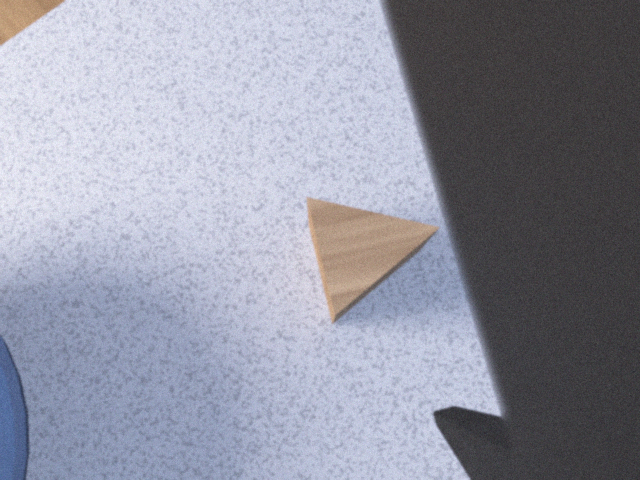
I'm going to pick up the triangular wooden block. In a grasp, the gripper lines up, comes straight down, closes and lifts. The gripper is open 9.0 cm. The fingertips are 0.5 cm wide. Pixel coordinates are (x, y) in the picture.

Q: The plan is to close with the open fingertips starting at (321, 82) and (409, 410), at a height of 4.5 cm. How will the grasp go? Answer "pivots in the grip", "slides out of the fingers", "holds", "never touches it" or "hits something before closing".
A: never touches it
